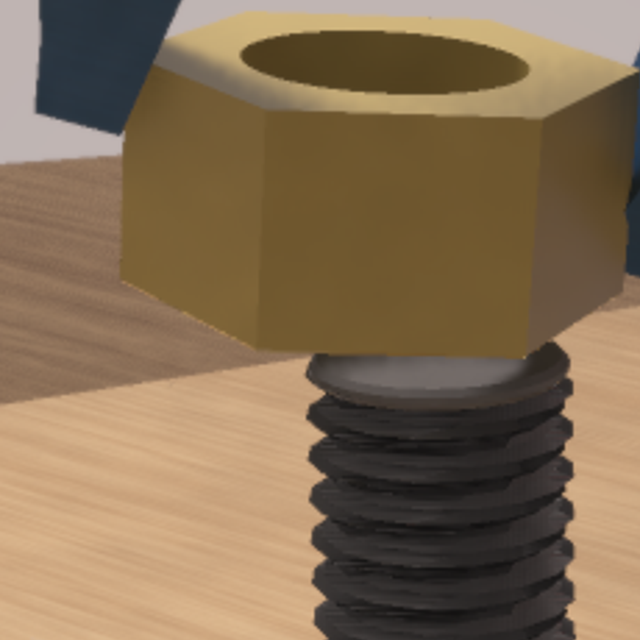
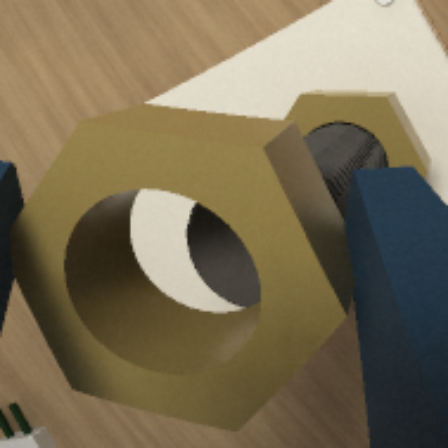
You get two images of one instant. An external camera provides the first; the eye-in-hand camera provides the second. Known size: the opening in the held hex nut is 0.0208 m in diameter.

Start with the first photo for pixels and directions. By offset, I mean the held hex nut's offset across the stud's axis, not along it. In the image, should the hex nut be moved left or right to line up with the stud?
Right
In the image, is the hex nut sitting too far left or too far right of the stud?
Left
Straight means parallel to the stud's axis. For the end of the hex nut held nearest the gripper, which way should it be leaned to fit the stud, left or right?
left
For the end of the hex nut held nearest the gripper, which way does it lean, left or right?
right
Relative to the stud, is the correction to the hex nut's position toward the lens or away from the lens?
Toward the lens
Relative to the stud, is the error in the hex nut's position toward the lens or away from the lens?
Away from the lens
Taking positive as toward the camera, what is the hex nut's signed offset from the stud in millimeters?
-1.0 mm
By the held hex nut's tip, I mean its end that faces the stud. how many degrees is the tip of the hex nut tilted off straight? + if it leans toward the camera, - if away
-2°
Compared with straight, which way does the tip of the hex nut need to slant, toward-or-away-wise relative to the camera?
Toward the camera
